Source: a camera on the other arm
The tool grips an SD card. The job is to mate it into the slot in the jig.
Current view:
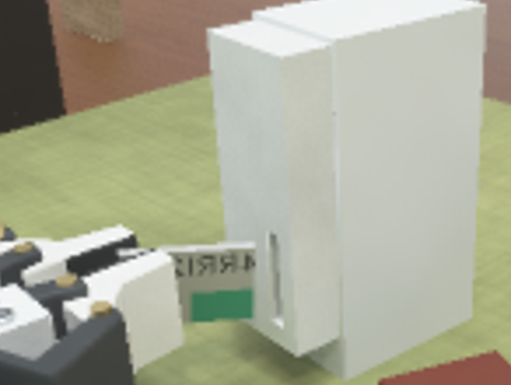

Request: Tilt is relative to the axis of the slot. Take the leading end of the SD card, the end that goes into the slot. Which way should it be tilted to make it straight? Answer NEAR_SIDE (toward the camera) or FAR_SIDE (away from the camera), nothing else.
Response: FAR_SIDE

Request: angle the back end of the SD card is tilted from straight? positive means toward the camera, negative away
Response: -22.0°

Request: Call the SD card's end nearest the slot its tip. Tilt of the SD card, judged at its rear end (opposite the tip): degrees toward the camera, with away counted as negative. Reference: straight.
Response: -22.0°

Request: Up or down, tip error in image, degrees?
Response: Down 17.6°

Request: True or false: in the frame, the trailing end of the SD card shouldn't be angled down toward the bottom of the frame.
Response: False

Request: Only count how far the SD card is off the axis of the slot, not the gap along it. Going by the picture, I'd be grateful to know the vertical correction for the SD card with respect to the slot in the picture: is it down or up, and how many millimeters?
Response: Down, 1.6 mm

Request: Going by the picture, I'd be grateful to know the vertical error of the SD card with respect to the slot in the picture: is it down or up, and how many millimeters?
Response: Up, 1.6 mm

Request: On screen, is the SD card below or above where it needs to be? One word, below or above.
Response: above
